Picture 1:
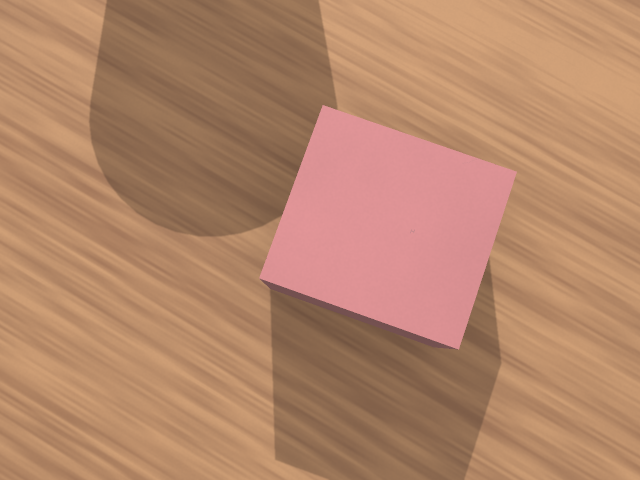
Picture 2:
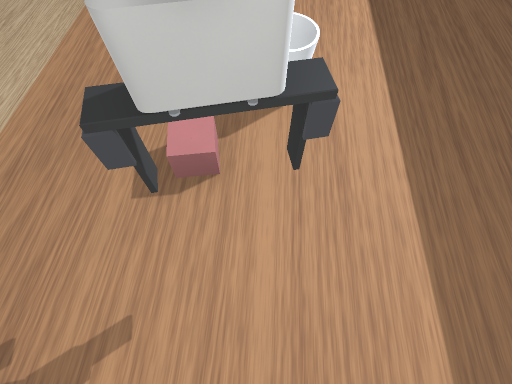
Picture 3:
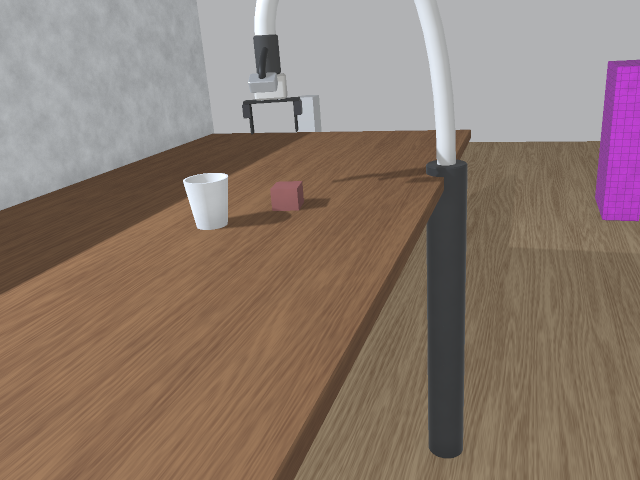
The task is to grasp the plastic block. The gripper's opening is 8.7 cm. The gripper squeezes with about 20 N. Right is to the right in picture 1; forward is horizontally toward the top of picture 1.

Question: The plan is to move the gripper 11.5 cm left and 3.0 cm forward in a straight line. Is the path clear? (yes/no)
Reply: yes
